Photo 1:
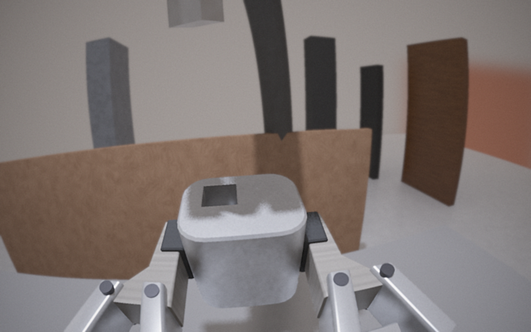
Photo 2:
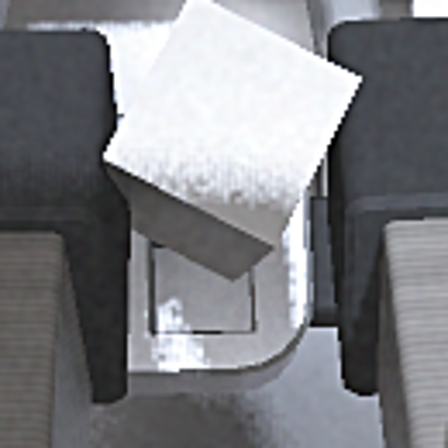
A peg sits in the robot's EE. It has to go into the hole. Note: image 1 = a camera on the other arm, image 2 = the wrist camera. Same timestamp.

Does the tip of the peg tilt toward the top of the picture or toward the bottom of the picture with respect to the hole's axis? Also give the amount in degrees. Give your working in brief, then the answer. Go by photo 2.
Tip at (206, 200)
30 mm back along its center line: (220, 159)
If it were straight, that would be at (197, 119)
The difference has a component of 38.2 px toward the bottom of the picture
At about 15.68 px/mm, that's 38.2 / 15.68 = 2.4 mm
Its tail end leans asin(2.4 / 30) = 5° that way, so its tip points toward the top of the picture
Answer: Up, 5°

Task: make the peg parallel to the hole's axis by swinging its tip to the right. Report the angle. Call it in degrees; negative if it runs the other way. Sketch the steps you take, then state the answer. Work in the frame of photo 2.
Tip at (206, 200)
30 mm back along its center line: (220, 159)
If it were straight, that would be at (197, 119)
The difference has a component of 23.8 px to the right
At about 16.18 px/mm, that's 23.8 / 16.18 = 1.5 mm
Its tail end leans asin(1.5 / 30) = 3° that way, so its tip points to the left
Answer: 3

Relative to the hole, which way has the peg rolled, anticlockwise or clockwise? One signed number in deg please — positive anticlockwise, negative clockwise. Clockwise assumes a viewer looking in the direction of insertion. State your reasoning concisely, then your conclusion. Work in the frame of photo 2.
Across its tip, its midline runs from (152, 172) to (261, 228)
Matched to the hole, that would run from (145, 202) to (267, 199)
So it's rolled about 29° clockwise
Answer: -29

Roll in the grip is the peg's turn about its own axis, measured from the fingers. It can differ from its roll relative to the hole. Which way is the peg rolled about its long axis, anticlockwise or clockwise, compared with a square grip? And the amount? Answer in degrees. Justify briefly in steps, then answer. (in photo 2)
Across its tip, its midline runs from (152, 172) to (261, 228)
Square in the fingers, that would run from (145, 202) to (267, 199)
So it's rolled about 29° clockwise
Answer: Clockwise, 29°
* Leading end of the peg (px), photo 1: (197, 24)
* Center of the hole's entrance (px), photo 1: (219, 194)
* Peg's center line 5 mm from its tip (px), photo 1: (195, 5)
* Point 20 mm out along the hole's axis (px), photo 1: (212, 136)
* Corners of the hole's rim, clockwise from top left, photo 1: (203, 185), (236, 183), (237, 203), (200, 206)
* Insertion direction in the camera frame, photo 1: [0.01, 0.86, 0.51]
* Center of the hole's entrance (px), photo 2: (200, 281)
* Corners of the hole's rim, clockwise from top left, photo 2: (148, 233), (248, 231), (253, 329), (151, 332)
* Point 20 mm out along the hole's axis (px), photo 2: (195, 257)
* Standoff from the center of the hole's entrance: 50.6 mm
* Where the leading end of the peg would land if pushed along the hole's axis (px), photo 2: (215, 277)
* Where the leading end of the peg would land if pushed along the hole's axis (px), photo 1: (214, 195)
